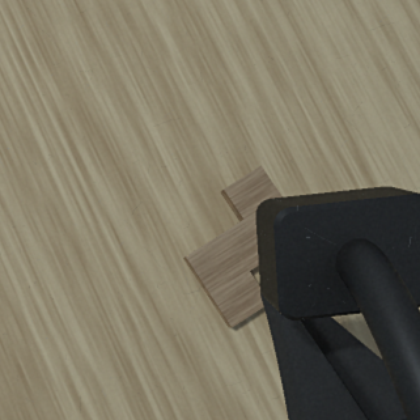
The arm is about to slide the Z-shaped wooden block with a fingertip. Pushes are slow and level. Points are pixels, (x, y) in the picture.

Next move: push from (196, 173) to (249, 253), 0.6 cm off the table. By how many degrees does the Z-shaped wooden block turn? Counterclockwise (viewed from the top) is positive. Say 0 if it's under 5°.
0
